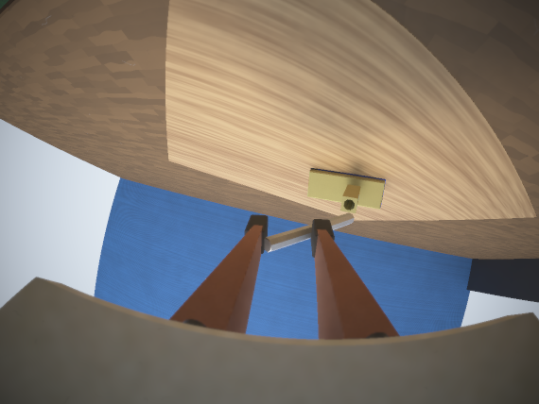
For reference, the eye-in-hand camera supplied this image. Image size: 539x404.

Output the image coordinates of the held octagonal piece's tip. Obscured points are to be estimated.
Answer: [349, 218]
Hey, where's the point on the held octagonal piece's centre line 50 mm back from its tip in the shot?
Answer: [293, 236]
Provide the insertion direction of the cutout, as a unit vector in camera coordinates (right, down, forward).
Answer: [0.40, -0.28, 0.88]
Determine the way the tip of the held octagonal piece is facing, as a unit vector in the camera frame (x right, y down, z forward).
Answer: [0.79, -0.12, 0.61]
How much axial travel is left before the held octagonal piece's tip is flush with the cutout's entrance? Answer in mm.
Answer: 17.6 mm
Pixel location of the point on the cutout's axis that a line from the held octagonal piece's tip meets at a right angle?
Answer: [346, 213]
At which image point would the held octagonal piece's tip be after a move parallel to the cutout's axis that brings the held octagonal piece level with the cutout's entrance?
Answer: [352, 209]
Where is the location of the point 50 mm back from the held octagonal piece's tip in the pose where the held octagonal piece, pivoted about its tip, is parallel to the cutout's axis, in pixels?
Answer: [338, 256]
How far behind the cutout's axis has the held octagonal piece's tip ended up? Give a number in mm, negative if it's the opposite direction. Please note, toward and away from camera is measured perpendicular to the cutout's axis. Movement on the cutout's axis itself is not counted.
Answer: 2.4
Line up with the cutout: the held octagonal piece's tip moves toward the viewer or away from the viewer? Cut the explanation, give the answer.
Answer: Toward
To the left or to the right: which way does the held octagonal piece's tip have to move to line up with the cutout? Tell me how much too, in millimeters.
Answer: Left, 3.2 mm
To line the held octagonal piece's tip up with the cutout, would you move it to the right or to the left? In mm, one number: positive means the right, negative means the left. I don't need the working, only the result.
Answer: -3.2
